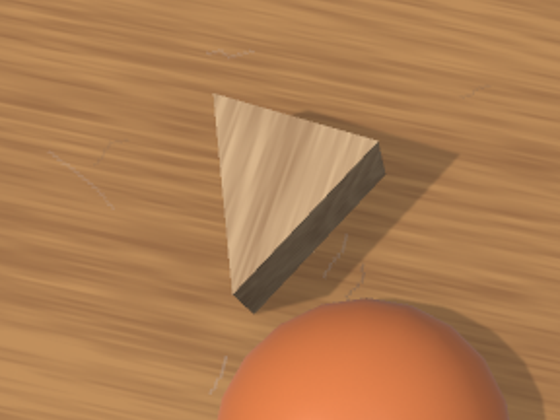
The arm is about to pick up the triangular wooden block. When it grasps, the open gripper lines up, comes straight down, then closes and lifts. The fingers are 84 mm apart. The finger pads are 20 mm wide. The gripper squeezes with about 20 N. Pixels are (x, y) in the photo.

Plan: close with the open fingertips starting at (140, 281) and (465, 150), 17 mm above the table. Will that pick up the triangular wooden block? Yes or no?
Yes
